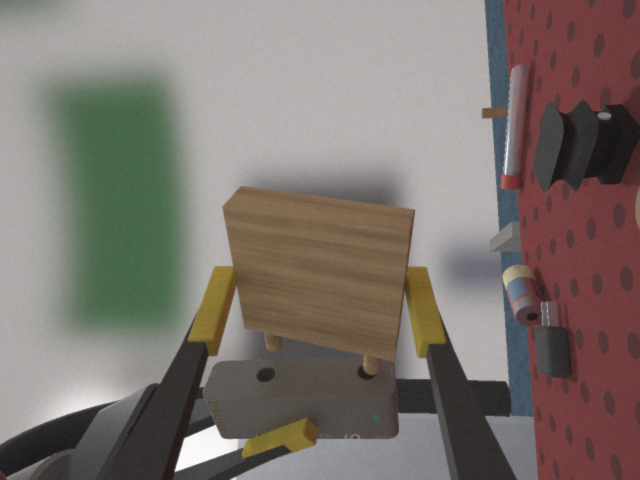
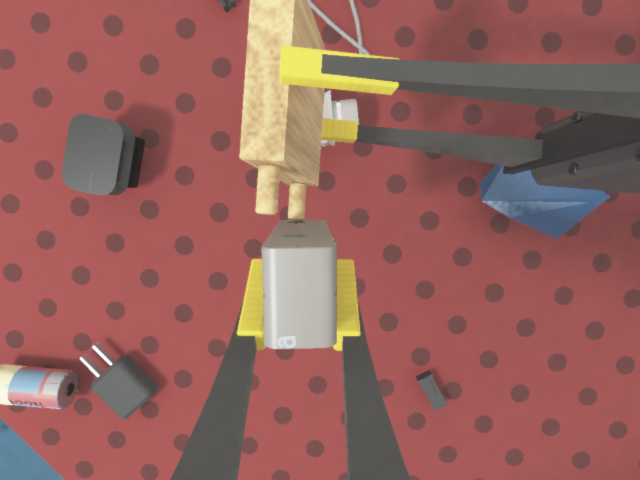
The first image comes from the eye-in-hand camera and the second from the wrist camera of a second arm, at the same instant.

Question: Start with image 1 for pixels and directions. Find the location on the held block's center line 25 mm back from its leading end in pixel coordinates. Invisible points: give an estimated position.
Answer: [320, 312]
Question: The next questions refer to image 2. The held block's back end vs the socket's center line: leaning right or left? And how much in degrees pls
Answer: 5° right
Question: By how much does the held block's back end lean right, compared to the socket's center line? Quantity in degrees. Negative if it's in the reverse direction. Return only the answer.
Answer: 5
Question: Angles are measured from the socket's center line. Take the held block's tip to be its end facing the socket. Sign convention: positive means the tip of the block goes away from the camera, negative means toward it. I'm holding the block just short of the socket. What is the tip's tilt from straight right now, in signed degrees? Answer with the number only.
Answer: -7
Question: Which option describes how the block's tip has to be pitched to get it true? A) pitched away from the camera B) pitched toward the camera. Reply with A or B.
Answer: A
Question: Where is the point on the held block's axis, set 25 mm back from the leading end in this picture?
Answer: [287, 145]
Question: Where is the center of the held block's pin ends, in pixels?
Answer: [283, 217]
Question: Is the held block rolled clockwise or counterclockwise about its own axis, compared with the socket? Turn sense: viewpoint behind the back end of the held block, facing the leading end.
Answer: clockwise
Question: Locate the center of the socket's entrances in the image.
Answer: [296, 227]
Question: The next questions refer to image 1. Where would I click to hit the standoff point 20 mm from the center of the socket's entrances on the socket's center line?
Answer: [307, 334]
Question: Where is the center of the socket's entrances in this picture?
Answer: [315, 372]
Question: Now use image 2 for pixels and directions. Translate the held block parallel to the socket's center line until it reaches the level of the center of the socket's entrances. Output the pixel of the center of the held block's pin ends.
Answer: [283, 227]
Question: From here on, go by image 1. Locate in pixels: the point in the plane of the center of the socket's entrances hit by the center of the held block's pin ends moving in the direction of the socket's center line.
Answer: [323, 363]
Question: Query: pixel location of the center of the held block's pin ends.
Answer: [321, 357]
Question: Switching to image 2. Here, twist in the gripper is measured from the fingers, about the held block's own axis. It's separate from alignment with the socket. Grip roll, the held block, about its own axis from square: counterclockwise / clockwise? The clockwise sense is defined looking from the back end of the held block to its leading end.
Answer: clockwise
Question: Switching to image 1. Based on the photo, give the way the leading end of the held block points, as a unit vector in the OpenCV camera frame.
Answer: [0.02, 0.81, 0.59]
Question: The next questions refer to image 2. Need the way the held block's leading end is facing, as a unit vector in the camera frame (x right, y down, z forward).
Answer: [-0.07, 1.00, 0.00]
